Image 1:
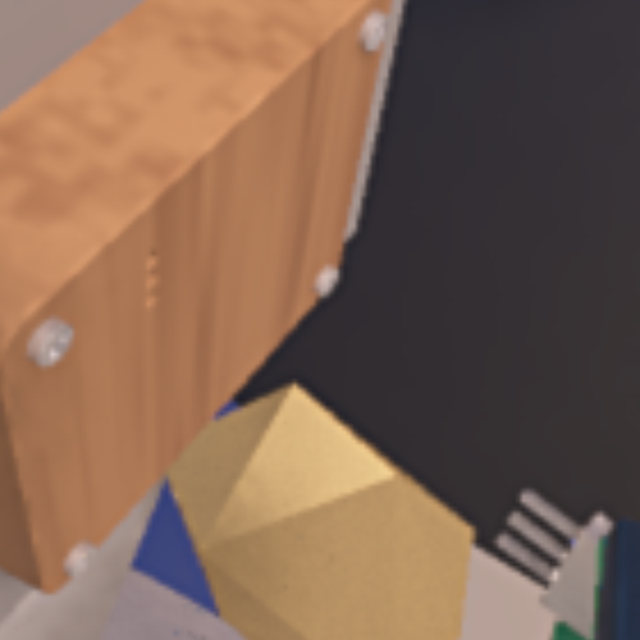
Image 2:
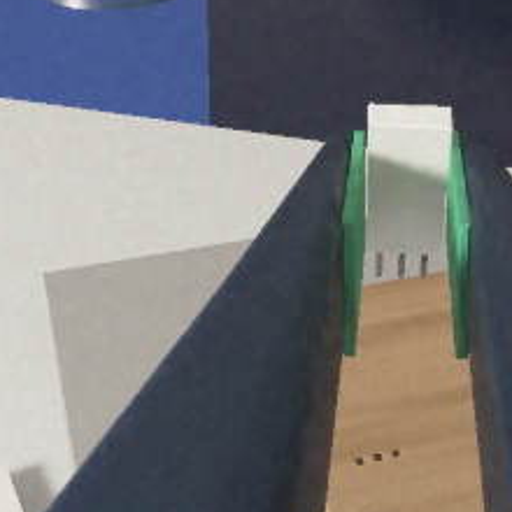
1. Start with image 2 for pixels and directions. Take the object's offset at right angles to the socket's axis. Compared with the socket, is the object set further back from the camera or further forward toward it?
Further forward
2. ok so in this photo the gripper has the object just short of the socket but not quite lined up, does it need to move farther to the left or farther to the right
farther to the left
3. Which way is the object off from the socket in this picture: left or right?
right
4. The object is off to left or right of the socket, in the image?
Right
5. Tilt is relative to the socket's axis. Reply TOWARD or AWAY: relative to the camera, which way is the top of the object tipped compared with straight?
TOWARD
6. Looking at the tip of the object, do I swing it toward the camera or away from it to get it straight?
Toward
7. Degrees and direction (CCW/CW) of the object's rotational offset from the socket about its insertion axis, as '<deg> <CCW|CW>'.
21 CW
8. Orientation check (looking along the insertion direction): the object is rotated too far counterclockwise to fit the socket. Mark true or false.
False
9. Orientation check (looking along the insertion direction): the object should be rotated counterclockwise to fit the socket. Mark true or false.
True
